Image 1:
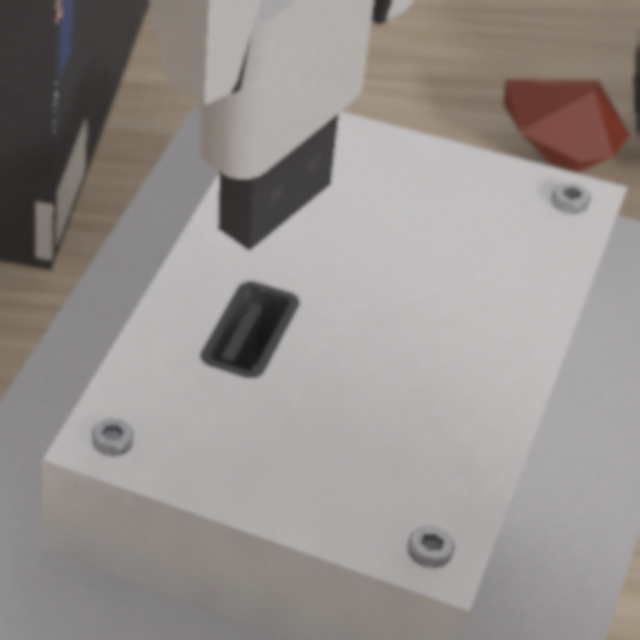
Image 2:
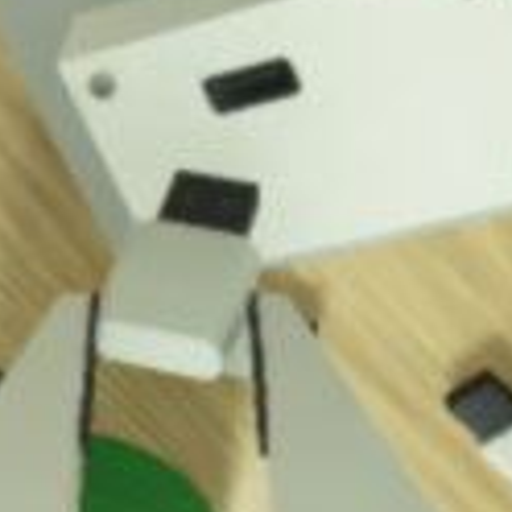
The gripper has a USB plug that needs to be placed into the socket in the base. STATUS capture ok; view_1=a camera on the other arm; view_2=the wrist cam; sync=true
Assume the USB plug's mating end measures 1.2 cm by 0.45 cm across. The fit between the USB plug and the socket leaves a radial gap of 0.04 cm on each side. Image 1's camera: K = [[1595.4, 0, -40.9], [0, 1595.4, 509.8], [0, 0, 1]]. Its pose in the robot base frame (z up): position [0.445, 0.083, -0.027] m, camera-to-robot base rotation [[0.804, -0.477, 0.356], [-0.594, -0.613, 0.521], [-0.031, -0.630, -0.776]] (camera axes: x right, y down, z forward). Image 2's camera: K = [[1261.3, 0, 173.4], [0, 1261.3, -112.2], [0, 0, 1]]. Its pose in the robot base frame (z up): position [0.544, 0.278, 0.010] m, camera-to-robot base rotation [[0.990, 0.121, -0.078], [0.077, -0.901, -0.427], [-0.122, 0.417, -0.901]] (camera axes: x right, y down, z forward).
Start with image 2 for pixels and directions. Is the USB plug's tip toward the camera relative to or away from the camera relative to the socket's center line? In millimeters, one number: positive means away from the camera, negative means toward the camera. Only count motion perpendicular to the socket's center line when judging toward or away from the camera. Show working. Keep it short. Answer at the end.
Image 2: leading end at (217, 187), socket at (251, 86)
Image 1: leading end at (274, 207), socket at (250, 328)
Let g be the gap along the axis, d the offset away from image 2's camera, and s the offset to the right in image 2
s ≈ -2.9 mm
In image 2 it looks 14.4 mm out along the axis: 0.56 g + 0.83 d + 0.01 s = 14.4
In image 1 it looks 12.2 mm out along the axis: 0.72 g - 0.46 d + 0.52 s = 12.2
Solving: g = 21.1 mm, d = 3.2 mm
Answer: 3.2
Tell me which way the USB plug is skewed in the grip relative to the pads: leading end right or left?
Right
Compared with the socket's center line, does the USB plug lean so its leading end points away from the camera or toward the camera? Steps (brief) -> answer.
If it were straight, the USB plug would be seen about 38° from end-on
It's seen about 42° from end-on
Its rear end leans 42 - 38 = 4° away from the camera, so its leading end points toward the camera
Answer: Toward
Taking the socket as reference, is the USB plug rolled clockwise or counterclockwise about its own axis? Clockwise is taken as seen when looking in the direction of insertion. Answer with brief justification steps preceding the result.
Across its leading end, its midline runs from (176, 179) to (260, 194)
Matched to the socket, that would run from (179, 192) to (257, 181)
So it's rolled about 22° clockwise
Answer: Clockwise
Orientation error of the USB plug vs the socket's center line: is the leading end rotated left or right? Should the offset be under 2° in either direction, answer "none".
Right
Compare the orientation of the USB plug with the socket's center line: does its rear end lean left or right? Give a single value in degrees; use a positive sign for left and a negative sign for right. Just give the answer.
9
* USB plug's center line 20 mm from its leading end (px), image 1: (285, 55)
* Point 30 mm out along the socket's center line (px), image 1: (284, 106)
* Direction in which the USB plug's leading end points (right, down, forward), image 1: [0.12, 0.52, 0.85]
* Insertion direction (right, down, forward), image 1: [0.03, 0.63, 0.78]
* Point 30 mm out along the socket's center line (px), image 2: (236, 213)
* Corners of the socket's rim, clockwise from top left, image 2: (206, 83), (284, 61), (296, 89), (219, 110)
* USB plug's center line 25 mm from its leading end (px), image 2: (168, 319)
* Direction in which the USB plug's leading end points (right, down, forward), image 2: [0.27, -0.44, 0.85]
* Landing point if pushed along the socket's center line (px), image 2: (230, 100)
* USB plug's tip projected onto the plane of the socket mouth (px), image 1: (250, 356)
